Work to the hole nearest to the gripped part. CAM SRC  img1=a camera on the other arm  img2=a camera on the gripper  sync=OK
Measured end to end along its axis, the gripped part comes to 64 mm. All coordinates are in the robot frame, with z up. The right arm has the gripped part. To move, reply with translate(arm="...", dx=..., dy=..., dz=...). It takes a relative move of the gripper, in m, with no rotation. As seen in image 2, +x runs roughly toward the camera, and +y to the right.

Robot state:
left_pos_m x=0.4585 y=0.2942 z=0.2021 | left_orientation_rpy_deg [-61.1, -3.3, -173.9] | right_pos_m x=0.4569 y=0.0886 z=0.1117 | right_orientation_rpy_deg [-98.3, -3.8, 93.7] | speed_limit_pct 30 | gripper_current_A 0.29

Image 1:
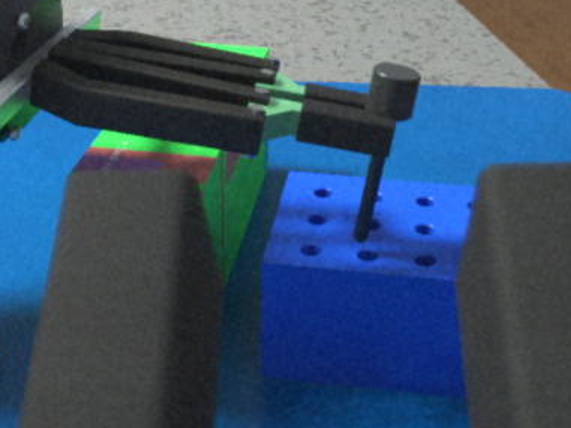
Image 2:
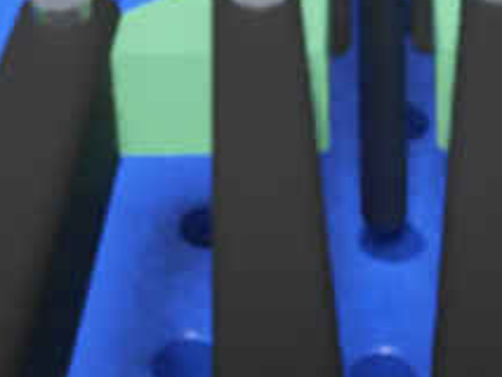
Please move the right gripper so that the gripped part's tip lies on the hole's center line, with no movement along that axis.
translate(arm="right", dx=-0.0031, dy=0.0009, dz=0.0000)
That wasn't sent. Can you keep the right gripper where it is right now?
translate(arm="right", dx=0.0000, dy=0.0000, dz=0.0000)
